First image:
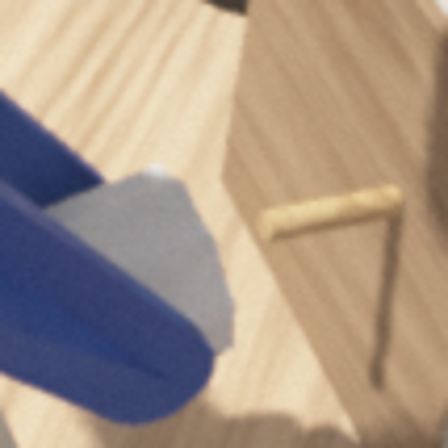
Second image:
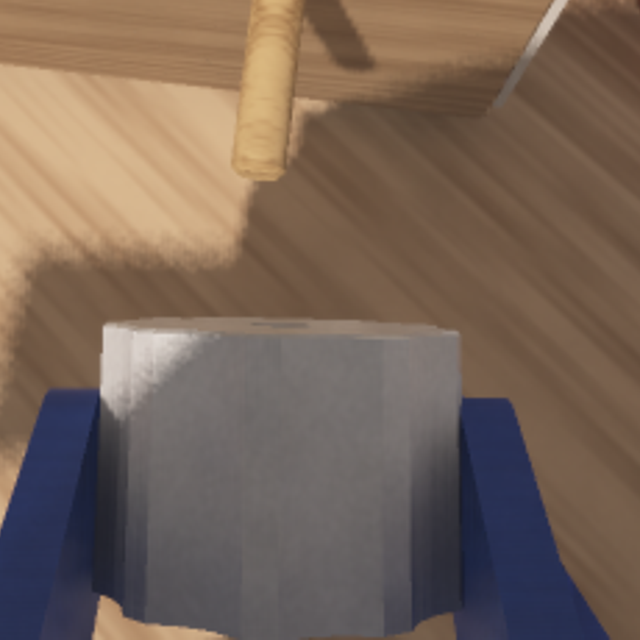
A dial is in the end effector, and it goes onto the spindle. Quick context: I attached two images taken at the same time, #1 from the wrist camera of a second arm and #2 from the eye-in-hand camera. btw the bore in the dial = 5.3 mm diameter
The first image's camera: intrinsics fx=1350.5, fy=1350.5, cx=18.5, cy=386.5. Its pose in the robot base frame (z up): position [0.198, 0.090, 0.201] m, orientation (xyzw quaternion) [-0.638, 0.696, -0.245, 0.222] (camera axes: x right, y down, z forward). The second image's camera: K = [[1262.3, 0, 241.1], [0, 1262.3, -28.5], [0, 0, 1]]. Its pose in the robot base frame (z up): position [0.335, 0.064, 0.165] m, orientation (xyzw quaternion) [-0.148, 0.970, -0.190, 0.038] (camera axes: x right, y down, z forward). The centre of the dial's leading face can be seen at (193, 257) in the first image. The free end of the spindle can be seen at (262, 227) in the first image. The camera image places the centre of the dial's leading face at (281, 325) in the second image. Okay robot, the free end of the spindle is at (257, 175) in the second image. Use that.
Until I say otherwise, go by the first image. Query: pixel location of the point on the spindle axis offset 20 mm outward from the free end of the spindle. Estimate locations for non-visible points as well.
(140, 252)
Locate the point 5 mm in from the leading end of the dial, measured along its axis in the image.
(163, 270)
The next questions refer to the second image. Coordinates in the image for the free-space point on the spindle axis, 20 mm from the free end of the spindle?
(229, 409)
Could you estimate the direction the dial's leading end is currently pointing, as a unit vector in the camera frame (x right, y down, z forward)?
[0.02, -0.97, 0.23]
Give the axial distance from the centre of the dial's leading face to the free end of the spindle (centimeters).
1.27
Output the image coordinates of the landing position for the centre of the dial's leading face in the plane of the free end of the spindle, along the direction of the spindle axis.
(296, 179)
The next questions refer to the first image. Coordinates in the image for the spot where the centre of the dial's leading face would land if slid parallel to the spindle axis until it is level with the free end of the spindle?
(271, 242)
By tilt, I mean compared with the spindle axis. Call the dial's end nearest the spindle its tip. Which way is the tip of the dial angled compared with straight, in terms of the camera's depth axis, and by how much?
Toward the camera, 3°
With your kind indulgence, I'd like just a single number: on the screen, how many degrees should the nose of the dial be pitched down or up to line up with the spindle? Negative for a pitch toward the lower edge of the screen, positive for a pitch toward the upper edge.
-10°
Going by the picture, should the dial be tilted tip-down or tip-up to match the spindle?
tip-down
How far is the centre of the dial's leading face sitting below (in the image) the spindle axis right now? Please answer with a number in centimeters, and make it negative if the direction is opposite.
0.24
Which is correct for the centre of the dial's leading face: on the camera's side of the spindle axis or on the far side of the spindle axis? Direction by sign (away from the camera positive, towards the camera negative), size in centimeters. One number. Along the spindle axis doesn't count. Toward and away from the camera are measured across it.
-0.26
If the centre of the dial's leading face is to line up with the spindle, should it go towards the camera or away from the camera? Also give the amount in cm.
0.26 cm away
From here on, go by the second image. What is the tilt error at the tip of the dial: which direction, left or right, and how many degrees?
Left, 6°
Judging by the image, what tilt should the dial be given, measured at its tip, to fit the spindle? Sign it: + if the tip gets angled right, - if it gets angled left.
6°
